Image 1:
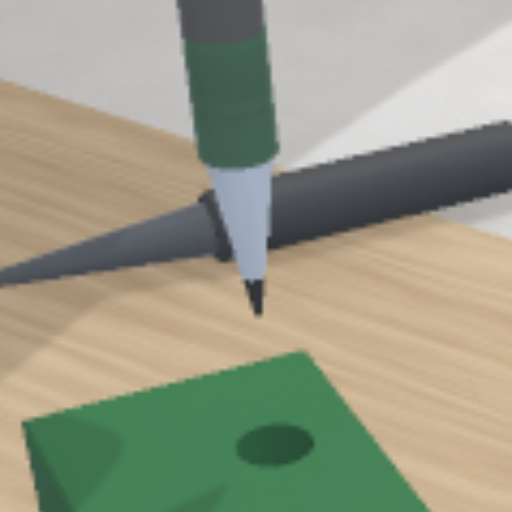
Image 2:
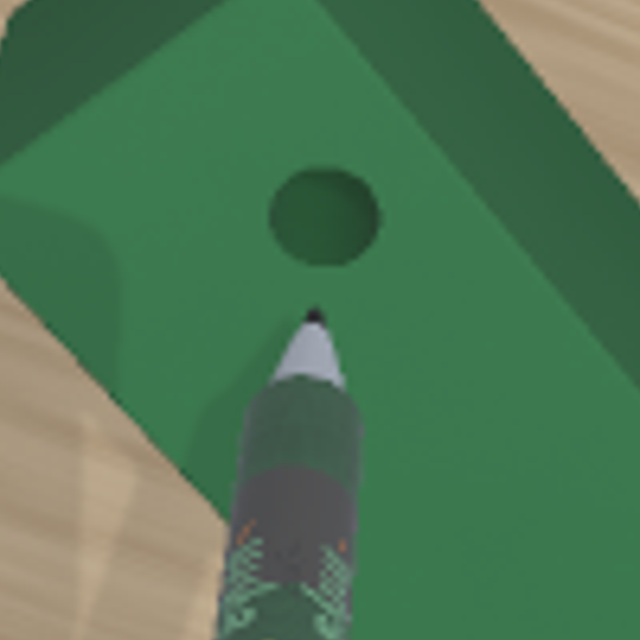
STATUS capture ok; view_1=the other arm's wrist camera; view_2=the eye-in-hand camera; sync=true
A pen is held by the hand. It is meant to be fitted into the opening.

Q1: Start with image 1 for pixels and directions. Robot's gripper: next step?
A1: It's lined up and straight, so push it straight in.
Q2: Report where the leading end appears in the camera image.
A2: (258, 314)
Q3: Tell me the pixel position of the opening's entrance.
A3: (274, 445)
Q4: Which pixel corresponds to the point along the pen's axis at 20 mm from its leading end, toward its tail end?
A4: (236, 138)
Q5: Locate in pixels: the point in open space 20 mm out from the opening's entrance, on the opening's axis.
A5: (255, 285)
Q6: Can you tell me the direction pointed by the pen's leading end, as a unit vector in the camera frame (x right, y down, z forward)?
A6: [0.02, 0.77, 0.64]
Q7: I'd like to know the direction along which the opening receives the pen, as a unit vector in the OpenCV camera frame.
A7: [0.02, 0.77, 0.64]
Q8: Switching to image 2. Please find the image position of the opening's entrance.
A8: (324, 217)
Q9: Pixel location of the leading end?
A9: (315, 311)
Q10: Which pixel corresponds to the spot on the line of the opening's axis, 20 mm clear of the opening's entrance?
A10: (313, 329)
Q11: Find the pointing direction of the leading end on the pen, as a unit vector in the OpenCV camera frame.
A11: [0.00, -0.50, 0.87]
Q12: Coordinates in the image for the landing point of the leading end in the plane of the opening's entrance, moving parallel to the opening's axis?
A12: (324, 219)
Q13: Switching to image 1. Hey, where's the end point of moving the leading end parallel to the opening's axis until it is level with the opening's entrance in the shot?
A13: (274, 445)
